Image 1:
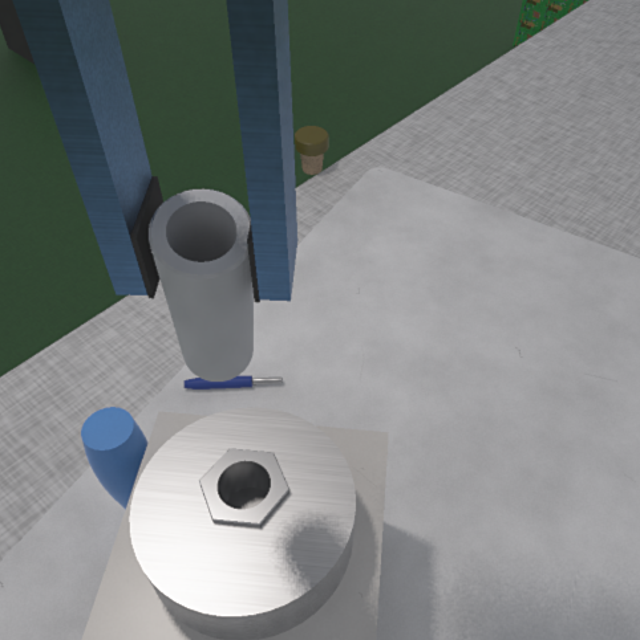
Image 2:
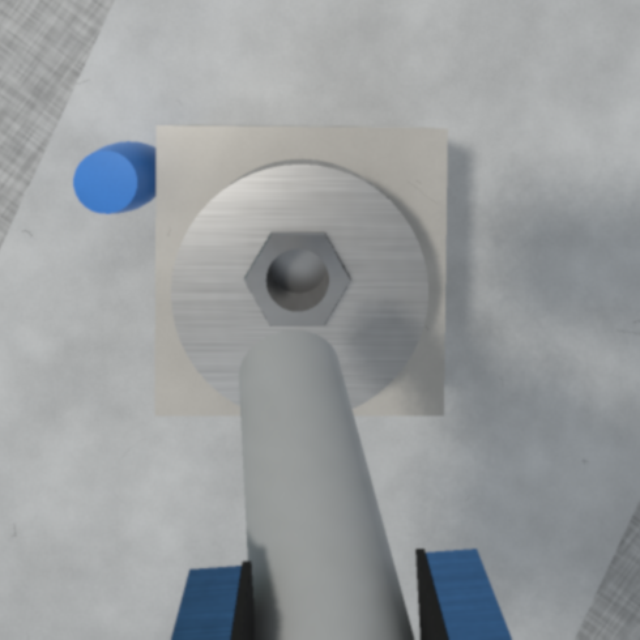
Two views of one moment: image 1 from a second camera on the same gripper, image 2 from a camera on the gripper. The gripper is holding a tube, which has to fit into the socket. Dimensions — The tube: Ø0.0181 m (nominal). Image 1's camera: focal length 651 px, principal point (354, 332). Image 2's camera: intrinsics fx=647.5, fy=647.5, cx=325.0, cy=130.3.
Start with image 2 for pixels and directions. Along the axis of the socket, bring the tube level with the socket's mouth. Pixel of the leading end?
(297, 275)

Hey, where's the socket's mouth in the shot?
(297, 280)

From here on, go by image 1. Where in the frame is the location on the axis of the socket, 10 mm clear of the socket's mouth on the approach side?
(241, 470)

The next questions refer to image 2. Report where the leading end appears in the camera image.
(289, 373)

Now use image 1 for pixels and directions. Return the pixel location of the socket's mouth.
(244, 484)

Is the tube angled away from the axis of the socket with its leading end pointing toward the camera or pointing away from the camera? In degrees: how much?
Away, 20°

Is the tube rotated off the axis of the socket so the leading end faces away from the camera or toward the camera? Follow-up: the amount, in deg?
Away, 20°

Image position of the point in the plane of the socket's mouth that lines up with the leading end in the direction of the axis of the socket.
(244, 480)

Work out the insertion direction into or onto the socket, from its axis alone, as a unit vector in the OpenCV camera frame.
[-0.03, 0.65, 0.76]

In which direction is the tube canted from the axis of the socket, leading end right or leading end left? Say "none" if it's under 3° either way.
none

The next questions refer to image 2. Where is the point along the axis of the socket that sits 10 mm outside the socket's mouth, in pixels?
(296, 289)

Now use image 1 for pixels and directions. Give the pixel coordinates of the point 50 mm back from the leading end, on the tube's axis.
(205, 256)

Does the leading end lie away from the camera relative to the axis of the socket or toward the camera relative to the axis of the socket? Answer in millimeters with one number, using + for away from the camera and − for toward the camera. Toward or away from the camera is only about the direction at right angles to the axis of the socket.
1.3

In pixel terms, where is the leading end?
(218, 348)

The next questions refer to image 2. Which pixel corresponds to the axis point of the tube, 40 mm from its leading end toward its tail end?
(325, 595)
